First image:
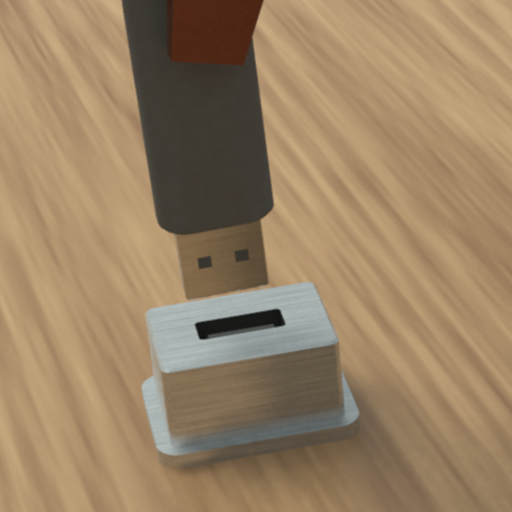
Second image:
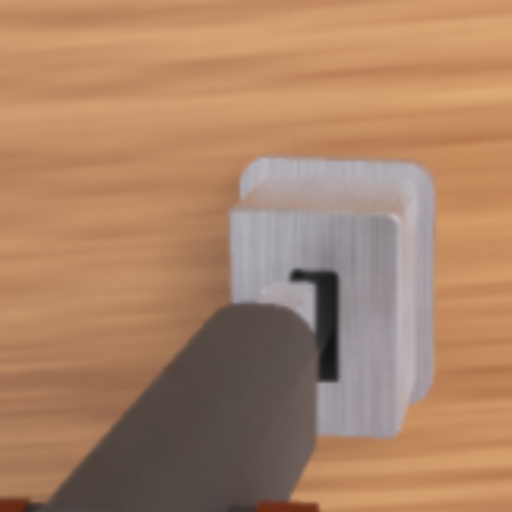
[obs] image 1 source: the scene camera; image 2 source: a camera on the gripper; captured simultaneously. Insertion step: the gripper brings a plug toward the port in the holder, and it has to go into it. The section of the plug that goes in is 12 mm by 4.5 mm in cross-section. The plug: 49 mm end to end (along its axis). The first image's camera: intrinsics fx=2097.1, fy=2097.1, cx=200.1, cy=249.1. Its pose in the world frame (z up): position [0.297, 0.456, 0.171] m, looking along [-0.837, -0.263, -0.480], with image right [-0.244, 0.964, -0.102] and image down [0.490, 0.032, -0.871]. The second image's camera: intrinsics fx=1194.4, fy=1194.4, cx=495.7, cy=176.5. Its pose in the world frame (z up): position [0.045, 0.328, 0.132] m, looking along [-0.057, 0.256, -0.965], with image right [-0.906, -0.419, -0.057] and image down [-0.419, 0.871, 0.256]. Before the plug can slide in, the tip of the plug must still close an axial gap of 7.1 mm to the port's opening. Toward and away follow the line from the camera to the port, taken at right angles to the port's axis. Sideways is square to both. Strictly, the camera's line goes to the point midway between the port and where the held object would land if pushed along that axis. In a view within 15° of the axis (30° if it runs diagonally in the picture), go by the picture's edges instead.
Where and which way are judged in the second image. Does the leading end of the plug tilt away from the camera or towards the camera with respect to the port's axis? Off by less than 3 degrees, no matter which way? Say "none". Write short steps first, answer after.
If it were straight, the plug would be seen about 26° from end-on
It's seen about 25° from end-on
Its rear end leans 26 - 25 = 1° towards the camera, so its leading end points away from the camera
=> none
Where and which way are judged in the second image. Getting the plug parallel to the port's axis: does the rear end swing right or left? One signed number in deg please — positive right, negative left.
2
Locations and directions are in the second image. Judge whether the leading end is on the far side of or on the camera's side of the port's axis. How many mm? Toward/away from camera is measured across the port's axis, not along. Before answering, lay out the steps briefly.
The second image: leading end at [292, 339], port at [315, 326]
The first image: leading end at [225, 285], port at [239, 324]
Let g be the gap along the axis, d the offset away from the second image's camera, and s the offset to the right in the second image
s ≈ -1.4 mm
In the second image it looks 2.1 mm out along the axis: 0.42 g + 0.91 d + 0.01 s = 2.1
In the first image it looks 5.6 mm out along the axis: 0.86 g - 0.18 d + 0.48 s = 5.6
Solving: g = 7.1 mm, d = -1.0 mm
=> Camera's side, 1.0 mm
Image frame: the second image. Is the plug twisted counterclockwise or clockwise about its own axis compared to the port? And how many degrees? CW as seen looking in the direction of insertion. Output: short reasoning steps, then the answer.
Across its leading end, its midline runs from [270, 337] to [314, 340]
Matched to the port, that would run from [270, 338] to [314, 340]
So it's rolled about 1° clockwise
=> Clockwise, 1 degree
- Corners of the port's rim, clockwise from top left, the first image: [193, 322], [279, 307], [286, 325], [199, 340]
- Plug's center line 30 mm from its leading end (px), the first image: [198, 96]
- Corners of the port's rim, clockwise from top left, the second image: [289, 268], [339, 271], [340, 383], [291, 381]
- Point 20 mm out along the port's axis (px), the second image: [269, 410]
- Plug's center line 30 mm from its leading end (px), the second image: [198, 482]
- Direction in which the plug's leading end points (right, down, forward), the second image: [0.07, -0.23, 0.97]
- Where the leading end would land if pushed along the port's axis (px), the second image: [307, 313]
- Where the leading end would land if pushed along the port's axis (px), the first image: [230, 328]
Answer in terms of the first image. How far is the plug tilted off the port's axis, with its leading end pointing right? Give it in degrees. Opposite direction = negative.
2
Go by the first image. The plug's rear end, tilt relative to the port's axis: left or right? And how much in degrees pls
Left, 2 degrees
